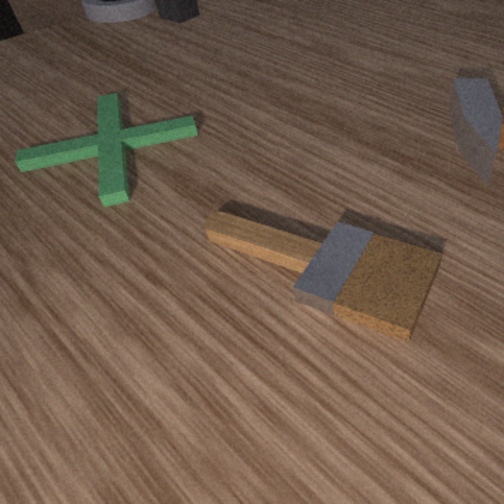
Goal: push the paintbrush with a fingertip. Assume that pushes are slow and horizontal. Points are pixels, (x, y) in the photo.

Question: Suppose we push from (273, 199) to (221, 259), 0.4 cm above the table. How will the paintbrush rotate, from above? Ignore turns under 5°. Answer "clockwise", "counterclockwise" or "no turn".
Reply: counterclockwise
